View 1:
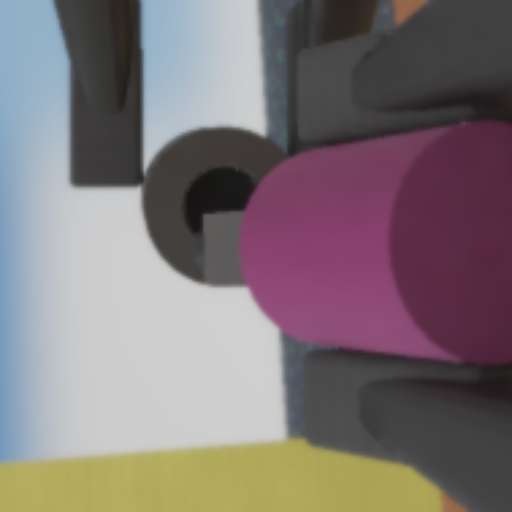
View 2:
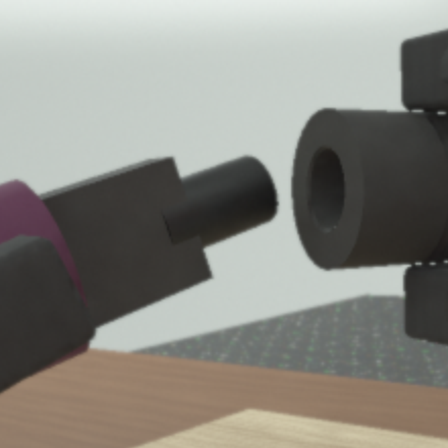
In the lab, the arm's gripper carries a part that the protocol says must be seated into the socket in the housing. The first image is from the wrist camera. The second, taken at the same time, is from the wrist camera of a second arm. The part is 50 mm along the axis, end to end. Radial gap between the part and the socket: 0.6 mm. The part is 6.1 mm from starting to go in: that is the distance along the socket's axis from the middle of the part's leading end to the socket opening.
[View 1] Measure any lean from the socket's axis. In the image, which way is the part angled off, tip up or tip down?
Tip down
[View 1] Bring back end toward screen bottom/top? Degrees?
Toward screen bottom, 5°
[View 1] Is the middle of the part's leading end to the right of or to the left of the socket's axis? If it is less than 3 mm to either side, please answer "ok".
ok
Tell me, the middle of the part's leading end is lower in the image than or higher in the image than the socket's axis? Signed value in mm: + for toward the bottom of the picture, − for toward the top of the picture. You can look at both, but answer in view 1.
4.2
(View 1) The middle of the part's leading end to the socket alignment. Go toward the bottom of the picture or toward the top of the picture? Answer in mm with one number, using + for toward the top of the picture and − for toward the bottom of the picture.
4.2
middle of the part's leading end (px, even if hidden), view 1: (228, 249)
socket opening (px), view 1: (226, 207)
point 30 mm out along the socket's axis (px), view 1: (253, 227)
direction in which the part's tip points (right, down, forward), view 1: [-0.53, 0.05, 0.85]
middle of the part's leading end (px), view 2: (259, 187)
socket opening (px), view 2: (324, 189)
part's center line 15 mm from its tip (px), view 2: (133, 235)
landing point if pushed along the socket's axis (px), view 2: (308, 187)
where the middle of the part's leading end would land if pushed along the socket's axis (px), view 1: (223, 244)
